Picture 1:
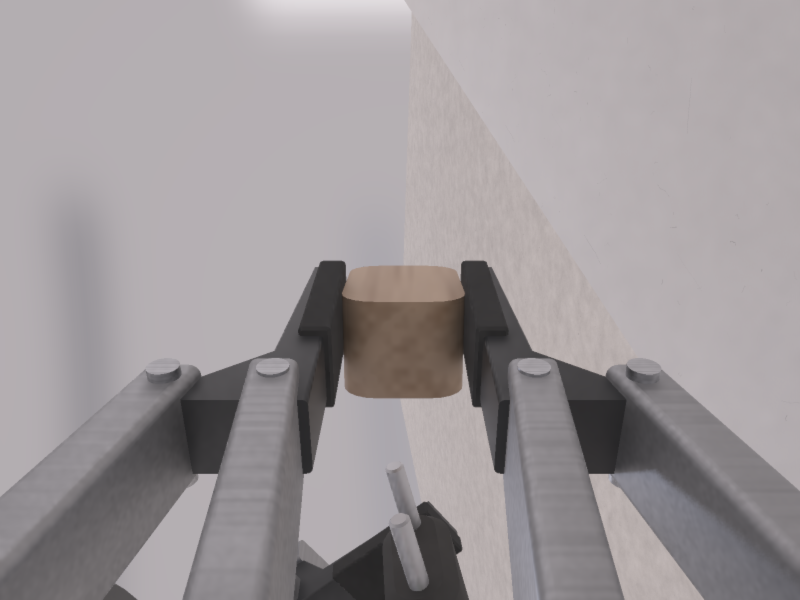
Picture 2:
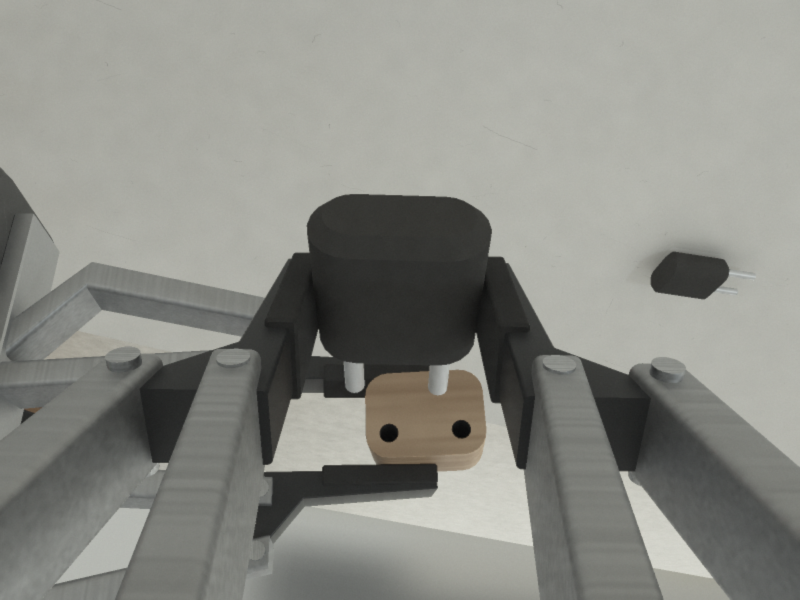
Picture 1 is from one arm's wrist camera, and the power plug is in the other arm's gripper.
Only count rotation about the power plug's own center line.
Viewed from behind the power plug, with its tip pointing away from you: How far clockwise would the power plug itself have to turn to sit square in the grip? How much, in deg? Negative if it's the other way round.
-1
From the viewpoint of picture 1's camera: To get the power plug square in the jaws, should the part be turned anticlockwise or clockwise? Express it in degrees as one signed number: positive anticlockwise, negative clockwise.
-1
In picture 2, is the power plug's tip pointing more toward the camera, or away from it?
Away
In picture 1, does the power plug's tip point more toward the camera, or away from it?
Toward
